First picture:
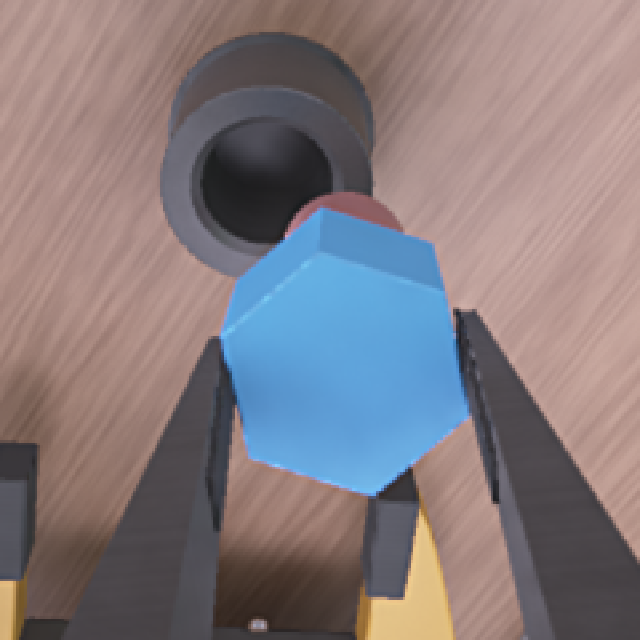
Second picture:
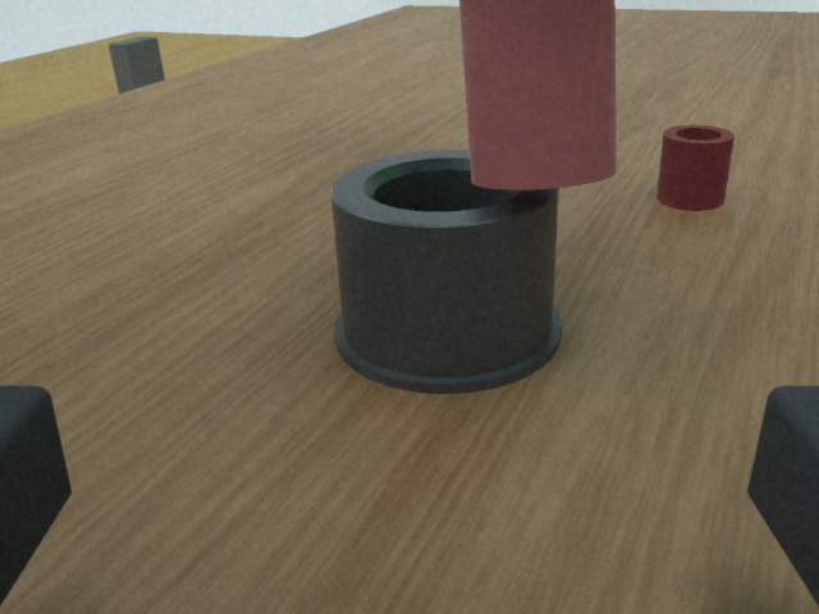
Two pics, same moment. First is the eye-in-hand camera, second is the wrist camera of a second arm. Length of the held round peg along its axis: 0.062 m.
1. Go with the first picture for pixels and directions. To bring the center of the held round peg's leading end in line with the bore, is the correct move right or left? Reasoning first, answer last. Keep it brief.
Tip at [345, 252], bore at [266, 188]
Gap along the axis ≈ 4.2 mm
Pushed straight in, it lands at [345, 243]
Its miss has a component of 78.5 px right
Scale that way ≈ 4.76 px/mm
Offset = 78.5 / 4.76 = 16.5 mm
=> left

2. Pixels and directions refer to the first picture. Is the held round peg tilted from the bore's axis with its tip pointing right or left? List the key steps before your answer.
Tip at [345, 252]
50 mm back along its center line: [345, 347]
If it were straight, that would be at [355, 393]
The difference has a component of 10.3 px left
At about 6.1 px/mm, that's 10.3 / 6.1 = 1.7 mm
Its rear end leans asin(1.7 / 50) = 2° that way, so its tip points right
=> right

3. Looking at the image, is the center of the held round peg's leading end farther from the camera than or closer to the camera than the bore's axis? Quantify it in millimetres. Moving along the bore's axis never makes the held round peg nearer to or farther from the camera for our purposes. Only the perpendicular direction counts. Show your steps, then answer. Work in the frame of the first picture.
The first picture: tip at [345, 252], bore at [266, 188]
The second picture: tip at [542, 175], bore at [443, 182]
Let g be the gap along the axis, d the offset away from the first picture's camera, and s the offset to the right in the first picture
s ≈ 16.5 mm
In the first picture it looks 11.9 mm out along the axis: 0.41 g + 0.91 d - 0.08 s = 11.9
In the second picture it looks 0.6 mm out along the axis: 0.95 g - 0.32 d + 0.04 s = 0.6
Solving: g = 4.2 mm, d = 12.6 mm
=> 12.6 mm farther

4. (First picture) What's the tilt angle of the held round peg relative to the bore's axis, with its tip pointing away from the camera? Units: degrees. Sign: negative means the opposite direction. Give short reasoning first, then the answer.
Tip at [345, 252]
50 mm back along its center line: [345, 347]
If it were straight, that would be at [355, 393]
The difference has a component of 43.9 px closer to the camera
At about 5.29 px/mm, that's 43.9 / 5.29 = 8.3 mm
Its rear end leans asin(8.3 / 50) = 10° that way, so its tip points farther from the camera
=> 10
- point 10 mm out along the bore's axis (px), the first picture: [265, 208]
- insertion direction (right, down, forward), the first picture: [-0.01, -0.31, 0.95]
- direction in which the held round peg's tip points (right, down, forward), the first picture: [0.02, -0.15, 0.99]
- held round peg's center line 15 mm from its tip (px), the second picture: [539, 90]
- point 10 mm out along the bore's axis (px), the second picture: [442, 132]
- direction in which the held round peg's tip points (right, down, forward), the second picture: [0.09, 0.94, 0.32]
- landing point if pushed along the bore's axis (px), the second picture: [541, 197]

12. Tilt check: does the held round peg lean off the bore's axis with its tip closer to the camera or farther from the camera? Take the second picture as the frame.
closer

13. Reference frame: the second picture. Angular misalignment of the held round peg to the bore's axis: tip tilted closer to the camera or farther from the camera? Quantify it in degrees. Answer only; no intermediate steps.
9° closer
